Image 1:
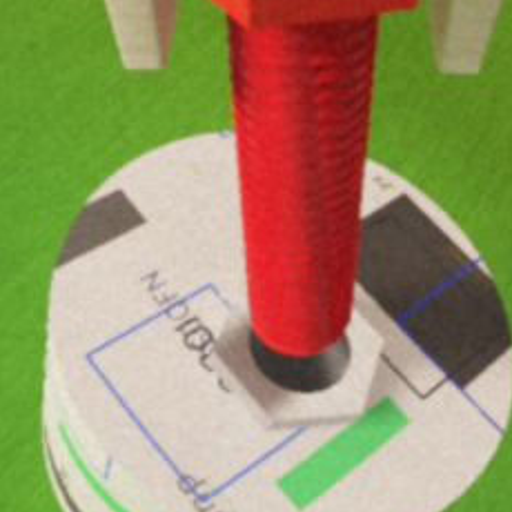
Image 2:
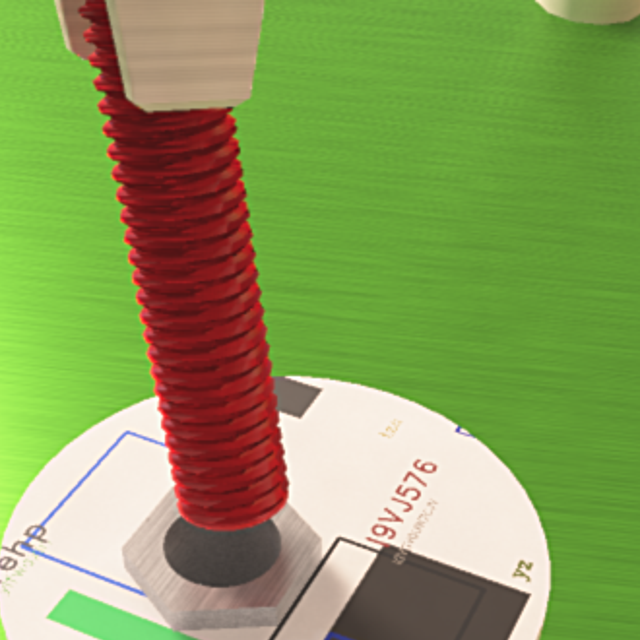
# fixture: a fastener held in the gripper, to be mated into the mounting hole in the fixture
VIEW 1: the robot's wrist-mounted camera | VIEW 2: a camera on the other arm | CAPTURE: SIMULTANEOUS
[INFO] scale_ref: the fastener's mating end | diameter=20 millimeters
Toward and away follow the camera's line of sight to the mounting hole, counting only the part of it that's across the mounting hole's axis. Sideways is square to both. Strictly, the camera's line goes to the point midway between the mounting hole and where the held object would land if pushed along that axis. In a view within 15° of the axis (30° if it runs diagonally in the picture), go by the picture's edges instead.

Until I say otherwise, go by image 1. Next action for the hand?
Swing the fastener's top 13° right and 7° farther from the camera, pivoting on its tip. Move the fastener 3.1 mm right and 2.2 mm closer to the camera. Then guide it straight in.

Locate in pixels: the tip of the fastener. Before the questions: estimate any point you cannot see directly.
(300, 311)

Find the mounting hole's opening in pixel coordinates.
(300, 345)

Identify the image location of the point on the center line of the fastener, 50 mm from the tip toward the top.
(301, 140)

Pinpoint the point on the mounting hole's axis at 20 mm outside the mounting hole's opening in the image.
(329, 293)

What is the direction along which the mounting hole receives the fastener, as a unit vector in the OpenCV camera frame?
[-0.31, 0.67, 0.68]

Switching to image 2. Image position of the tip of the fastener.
(234, 502)

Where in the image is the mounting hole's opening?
(222, 543)

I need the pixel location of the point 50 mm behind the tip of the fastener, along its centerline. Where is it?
(186, 222)

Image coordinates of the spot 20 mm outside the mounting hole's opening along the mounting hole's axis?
(216, 460)

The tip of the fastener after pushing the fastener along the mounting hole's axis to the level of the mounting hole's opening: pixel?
(236, 531)

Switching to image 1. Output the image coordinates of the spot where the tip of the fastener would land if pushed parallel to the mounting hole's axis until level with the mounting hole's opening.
(290, 330)
